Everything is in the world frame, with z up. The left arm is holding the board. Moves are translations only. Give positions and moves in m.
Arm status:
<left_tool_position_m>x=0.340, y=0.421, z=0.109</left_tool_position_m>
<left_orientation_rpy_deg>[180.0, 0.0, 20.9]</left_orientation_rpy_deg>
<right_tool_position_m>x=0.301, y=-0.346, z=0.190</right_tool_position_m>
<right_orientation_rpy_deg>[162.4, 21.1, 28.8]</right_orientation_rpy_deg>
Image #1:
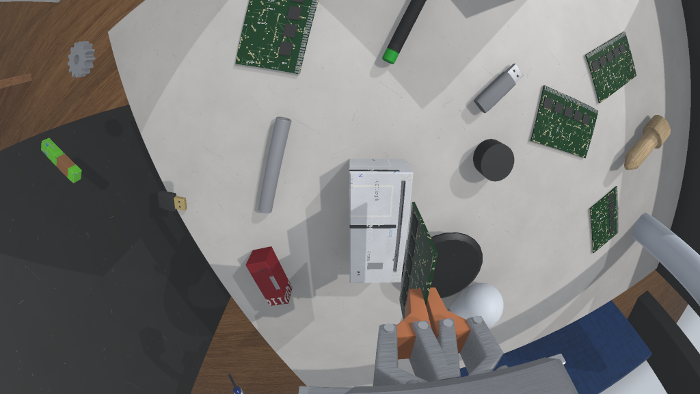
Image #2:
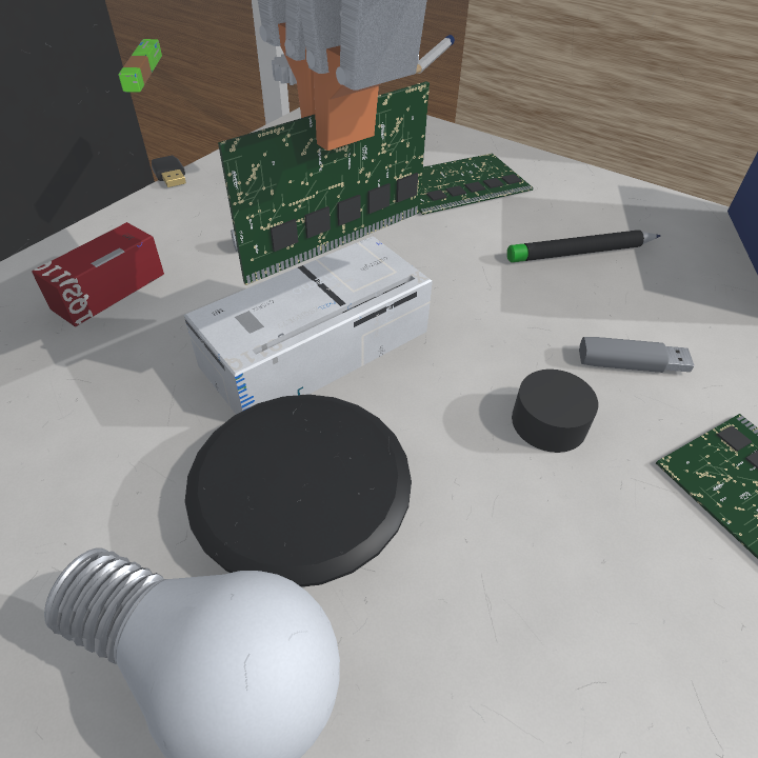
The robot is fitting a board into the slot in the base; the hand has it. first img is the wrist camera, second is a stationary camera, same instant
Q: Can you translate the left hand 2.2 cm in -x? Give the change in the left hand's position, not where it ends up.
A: x=-0.022, y=0.000, z=0.000

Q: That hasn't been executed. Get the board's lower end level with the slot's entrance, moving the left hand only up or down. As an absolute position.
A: x=0.340, y=0.421, z=0.076
